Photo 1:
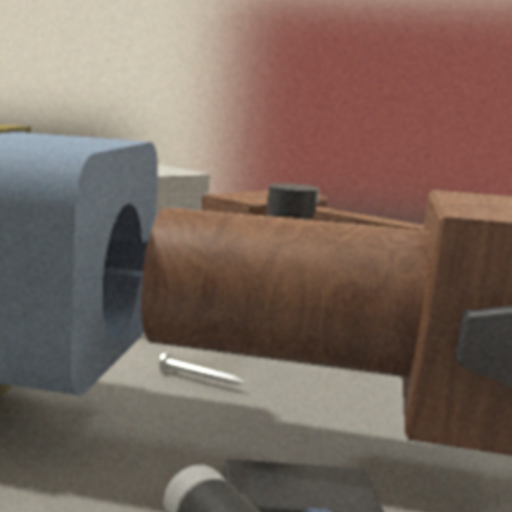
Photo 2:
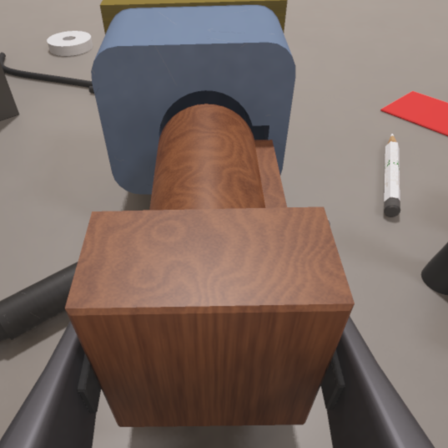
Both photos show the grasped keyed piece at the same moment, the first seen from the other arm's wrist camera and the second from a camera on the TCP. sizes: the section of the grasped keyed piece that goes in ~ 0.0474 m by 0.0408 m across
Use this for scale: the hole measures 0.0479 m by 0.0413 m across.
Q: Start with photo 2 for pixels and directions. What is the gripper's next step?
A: It's lined up and straight, so push it straight in.

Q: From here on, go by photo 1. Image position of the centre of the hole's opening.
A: [123, 271]

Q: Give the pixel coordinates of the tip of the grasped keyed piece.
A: [159, 276]

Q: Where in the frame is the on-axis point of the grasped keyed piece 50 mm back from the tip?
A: [329, 295]

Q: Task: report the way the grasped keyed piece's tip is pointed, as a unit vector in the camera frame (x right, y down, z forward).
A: [-0.96, -0.13, 0.26]

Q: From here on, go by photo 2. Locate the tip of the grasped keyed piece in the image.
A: [206, 153]

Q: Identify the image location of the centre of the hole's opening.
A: [206, 139]

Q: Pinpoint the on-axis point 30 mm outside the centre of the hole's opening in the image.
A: [206, 178]

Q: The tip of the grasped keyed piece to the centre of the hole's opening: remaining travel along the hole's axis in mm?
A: 11 mm

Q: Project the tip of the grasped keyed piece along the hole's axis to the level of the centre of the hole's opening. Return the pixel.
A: [206, 139]

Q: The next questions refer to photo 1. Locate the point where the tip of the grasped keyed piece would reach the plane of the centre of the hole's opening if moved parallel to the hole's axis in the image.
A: [123, 272]
